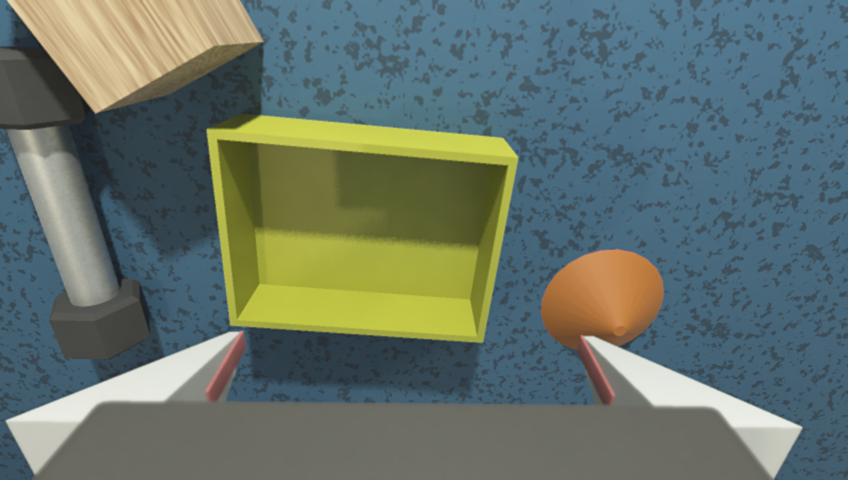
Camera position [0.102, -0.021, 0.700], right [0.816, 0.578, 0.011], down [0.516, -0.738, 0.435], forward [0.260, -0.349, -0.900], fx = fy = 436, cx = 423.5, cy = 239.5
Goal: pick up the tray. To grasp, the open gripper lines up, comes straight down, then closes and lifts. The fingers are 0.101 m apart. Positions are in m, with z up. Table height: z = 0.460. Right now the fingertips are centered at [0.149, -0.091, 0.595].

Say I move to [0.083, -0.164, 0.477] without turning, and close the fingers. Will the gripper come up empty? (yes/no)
no

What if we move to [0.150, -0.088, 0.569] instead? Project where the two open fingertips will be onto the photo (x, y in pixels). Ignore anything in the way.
[278, 287] and [563, 291]

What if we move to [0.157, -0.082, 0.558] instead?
[310, 267] and [578, 271]

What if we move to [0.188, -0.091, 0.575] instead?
[363, 352] and [636, 355]

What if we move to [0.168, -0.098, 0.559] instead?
[313, 314] and [570, 317]

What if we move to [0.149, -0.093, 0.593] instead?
[244, 339] and [572, 343]

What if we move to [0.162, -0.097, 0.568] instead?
[297, 318] and [570, 322]

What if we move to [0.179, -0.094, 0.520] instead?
[357, 270] and [568, 274]

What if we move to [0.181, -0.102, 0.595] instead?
[320, 403] and [625, 406]
